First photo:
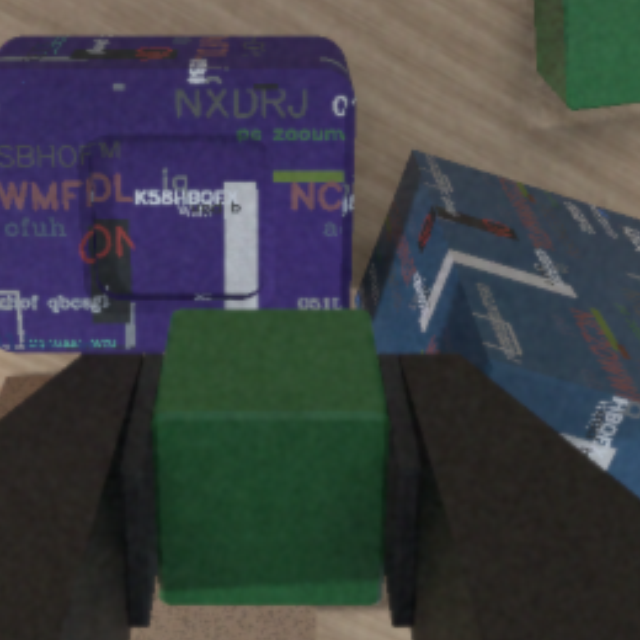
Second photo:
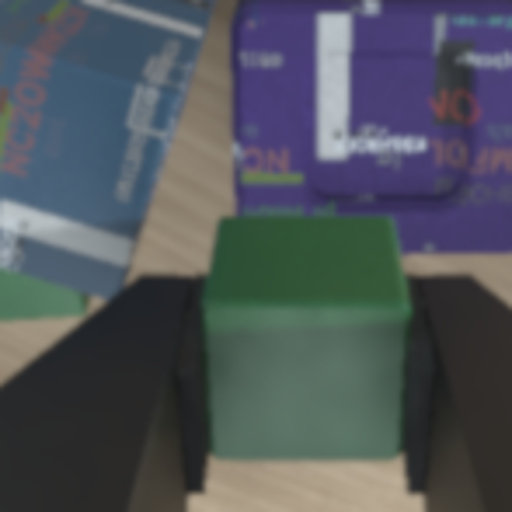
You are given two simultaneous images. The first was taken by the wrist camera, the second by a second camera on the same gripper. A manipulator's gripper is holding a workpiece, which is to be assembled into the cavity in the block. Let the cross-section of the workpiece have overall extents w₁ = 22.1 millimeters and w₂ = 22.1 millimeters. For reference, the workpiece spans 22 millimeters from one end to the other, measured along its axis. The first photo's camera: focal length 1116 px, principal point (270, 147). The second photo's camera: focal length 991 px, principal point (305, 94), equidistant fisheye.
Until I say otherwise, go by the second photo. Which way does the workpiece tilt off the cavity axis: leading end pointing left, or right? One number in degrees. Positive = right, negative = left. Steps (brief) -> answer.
Leading end at (305, 290)
20 mm back along its center line: (305, 380)
If it were straight, that would be at (305, 380)
The difference has a component of 0.0 px left
At about 9.03 px/mm, that's 0.0 / 9.03 = 0.0 mm
Its tail end leans asin(0.0 / 20) = 0° that way
Answer: 0
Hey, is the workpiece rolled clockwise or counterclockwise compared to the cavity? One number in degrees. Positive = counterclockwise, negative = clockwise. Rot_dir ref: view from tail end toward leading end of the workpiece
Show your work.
Across its leading end, its midline runs from (224, 290) to (387, 290)
Matched to the cavity, that would run from (224, 290) to (387, 290)
So it's rolled about 0°
Answer: 0
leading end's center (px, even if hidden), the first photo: (270, 394)
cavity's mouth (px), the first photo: (177, 226)
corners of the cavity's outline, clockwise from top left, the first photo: (86, 144), (264, 144), (264, 304), (95, 304)
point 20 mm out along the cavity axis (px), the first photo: (166, 282)
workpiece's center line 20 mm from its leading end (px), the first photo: (270, 505)
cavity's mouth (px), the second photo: (389, 133)
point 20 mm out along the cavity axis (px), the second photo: (399, 179)
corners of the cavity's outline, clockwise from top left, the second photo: (311, 59), (469, 59), (461, 203), (311, 204)
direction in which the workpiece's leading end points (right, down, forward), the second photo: [0.00, -0.33, 0.95]
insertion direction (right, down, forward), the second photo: [0.00, -0.33, 0.95]
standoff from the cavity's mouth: 51.8 mm
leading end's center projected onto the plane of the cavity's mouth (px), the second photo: (305, 141)
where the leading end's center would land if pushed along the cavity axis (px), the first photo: (270, 218)
